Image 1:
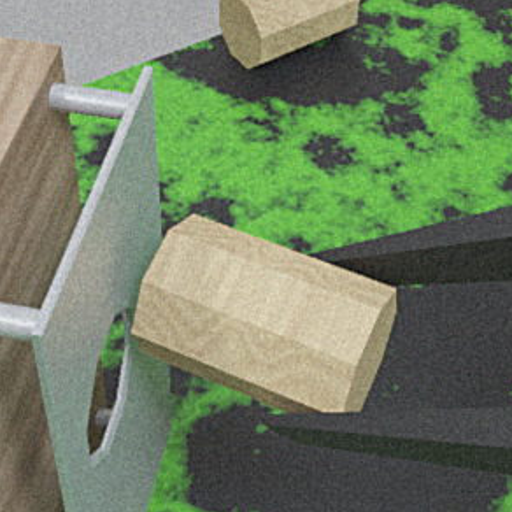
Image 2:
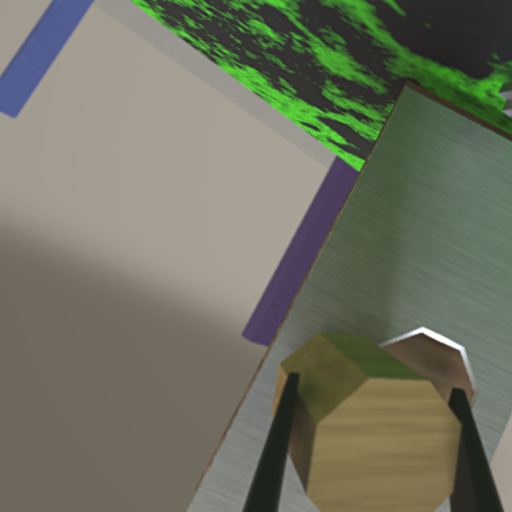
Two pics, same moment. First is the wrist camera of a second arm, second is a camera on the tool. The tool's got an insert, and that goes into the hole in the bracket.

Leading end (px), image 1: [168, 283]
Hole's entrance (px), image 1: [111, 384]
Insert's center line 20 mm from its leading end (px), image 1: [262, 320]
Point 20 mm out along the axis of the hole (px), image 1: [217, 403]
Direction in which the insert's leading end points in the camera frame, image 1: [-0.90, -0.32, 0.28]
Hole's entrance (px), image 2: [418, 391]
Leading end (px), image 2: [332, 390]
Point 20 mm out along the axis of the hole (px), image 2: [432, 409]
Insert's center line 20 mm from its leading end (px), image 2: [355, 418]
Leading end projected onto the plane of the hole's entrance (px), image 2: [332, 385]
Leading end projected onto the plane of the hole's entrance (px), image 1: [138, 278]
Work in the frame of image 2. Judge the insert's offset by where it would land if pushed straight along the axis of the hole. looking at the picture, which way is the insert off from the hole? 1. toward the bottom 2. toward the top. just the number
2
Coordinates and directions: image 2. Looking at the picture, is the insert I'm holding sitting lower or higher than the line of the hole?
higher
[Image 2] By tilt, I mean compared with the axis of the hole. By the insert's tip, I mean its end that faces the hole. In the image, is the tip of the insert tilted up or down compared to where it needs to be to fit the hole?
up
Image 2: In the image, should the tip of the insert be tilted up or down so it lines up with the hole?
down
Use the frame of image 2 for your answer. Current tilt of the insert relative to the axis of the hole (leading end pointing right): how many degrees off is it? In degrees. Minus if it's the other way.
-13
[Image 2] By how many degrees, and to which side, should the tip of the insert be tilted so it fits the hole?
13° to the right
